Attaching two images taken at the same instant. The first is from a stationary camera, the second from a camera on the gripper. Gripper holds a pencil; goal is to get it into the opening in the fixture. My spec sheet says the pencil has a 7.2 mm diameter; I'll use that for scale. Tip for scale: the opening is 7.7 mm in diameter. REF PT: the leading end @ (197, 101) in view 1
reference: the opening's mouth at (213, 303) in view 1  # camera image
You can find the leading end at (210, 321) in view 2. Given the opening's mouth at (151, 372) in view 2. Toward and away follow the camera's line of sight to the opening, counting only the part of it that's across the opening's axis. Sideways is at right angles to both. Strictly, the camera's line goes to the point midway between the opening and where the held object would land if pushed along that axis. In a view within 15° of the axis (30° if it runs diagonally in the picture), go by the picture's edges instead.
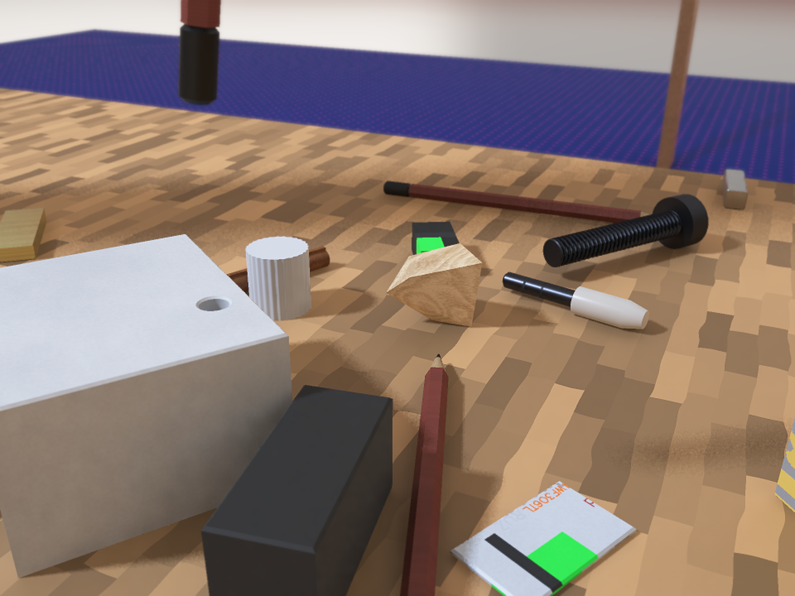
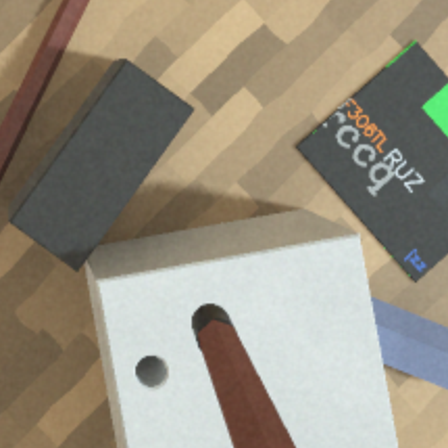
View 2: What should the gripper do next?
Tilt the pencil's rear end 5 deg to the right and 6 deg further from the camera, pivoting on its leading end. Move the pencil 16.3 mm to the left and 21.7 mm further from the camera. Then guide it straight in.
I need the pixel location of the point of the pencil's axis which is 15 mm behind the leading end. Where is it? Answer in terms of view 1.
(200, 20)
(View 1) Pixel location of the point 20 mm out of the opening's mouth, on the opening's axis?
(206, 228)
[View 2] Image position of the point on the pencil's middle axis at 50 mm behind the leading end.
(245, 405)
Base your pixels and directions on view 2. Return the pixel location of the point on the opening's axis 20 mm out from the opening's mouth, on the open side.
(165, 400)
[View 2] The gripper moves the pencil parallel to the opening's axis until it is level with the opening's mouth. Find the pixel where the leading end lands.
(160, 261)
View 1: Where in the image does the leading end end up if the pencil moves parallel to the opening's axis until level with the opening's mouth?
(222, 354)
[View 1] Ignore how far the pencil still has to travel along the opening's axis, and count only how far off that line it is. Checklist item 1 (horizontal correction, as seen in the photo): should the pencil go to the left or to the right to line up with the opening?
Left
